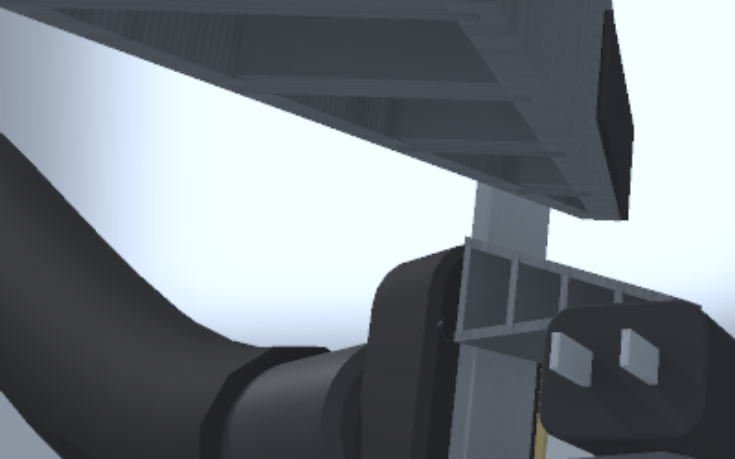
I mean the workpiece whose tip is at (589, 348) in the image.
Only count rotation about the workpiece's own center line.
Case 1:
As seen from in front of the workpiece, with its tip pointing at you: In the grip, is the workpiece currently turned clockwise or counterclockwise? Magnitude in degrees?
0°
